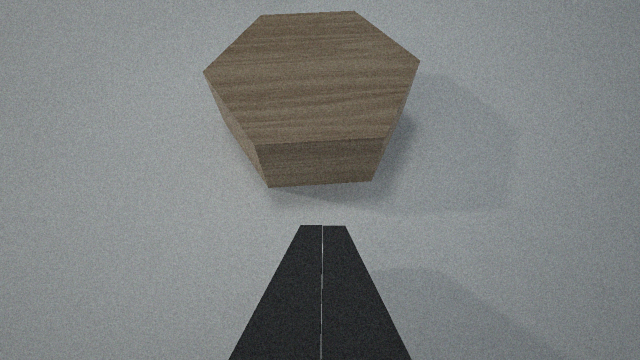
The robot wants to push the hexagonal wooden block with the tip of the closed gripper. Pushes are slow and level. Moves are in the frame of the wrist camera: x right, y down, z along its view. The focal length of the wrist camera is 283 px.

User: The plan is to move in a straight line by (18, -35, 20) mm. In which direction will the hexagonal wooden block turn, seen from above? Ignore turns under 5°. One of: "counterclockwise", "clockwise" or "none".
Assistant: counterclockwise

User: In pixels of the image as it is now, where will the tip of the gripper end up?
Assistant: (369, 133)

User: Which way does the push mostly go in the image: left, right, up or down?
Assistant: up

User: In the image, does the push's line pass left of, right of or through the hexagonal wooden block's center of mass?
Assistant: Right of it
